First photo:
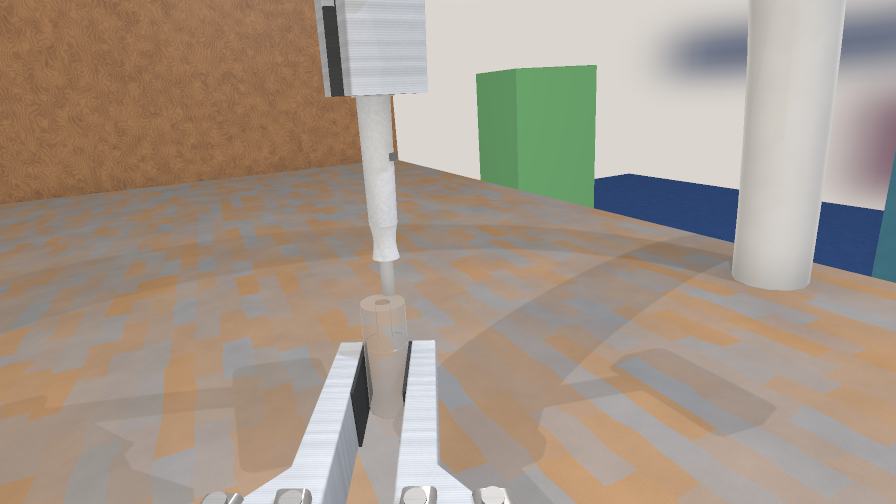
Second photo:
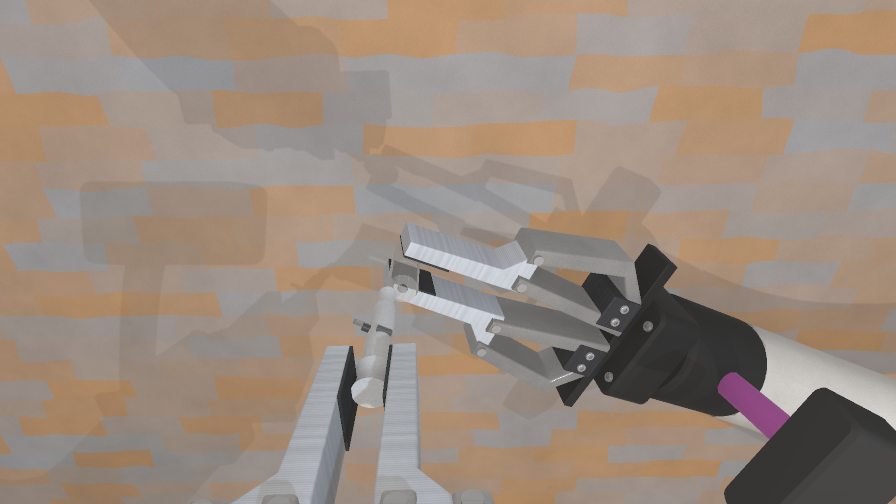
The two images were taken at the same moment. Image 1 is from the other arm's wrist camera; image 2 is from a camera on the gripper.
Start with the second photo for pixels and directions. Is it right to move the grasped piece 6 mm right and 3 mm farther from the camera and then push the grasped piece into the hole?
Yes. It's already straight, so go ahead.
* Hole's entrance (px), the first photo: [382, 302]
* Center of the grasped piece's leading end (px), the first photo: [388, 293]
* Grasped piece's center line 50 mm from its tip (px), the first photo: [374, 116]
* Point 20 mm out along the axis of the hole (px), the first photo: [376, 233]
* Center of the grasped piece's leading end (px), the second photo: [389, 281]
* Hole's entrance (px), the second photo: [402, 288]
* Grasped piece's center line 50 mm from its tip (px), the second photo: [376, 360]
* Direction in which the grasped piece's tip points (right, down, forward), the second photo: [-0.02, -0.44, 0.90]
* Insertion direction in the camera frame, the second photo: [-0.03, -0.44, 0.90]
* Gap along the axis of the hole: 0 mm
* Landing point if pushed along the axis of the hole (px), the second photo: [389, 280]
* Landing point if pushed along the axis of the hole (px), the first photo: [388, 293]
